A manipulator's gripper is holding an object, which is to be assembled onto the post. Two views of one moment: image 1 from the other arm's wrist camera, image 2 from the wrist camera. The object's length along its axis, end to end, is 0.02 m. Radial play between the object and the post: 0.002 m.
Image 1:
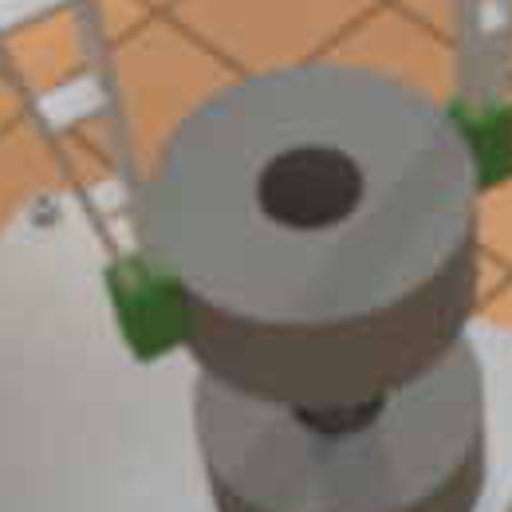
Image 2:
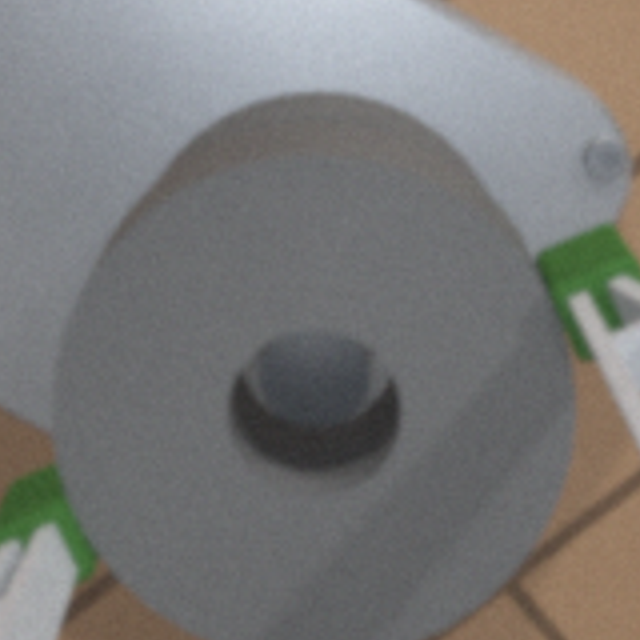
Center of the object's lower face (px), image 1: x=322, y=277
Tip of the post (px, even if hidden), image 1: x=325, y=310
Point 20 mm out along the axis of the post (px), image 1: x=312, y=223
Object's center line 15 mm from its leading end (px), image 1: x=313, y=211
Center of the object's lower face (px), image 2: x=317, y=351
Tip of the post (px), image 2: x=315, y=376
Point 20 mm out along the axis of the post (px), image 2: x=312, y=439
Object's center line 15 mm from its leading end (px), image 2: x=315, y=396
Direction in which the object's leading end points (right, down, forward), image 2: [-0.02, -0.16, 0.99]
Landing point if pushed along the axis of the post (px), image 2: x=317, y=342
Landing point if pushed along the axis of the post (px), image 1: x=324, y=291
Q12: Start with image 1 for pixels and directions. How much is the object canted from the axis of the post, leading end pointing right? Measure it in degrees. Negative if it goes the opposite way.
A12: 0.0
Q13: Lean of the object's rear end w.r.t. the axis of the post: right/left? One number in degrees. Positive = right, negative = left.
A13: 0.0
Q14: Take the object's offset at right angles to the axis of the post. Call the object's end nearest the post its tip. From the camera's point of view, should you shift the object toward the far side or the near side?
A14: The near side
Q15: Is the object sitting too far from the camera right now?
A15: Yes
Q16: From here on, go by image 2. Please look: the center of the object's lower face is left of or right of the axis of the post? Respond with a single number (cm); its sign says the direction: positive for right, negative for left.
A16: 0.02
